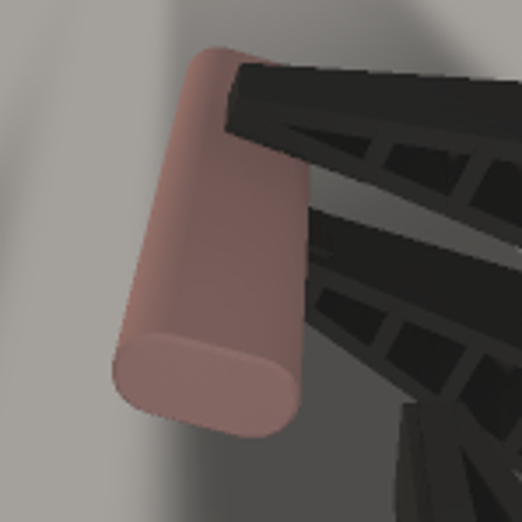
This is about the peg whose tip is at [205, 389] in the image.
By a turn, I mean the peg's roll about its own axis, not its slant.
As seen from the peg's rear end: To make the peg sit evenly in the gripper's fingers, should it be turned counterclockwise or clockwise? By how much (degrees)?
5.5 degrees counterclockwise
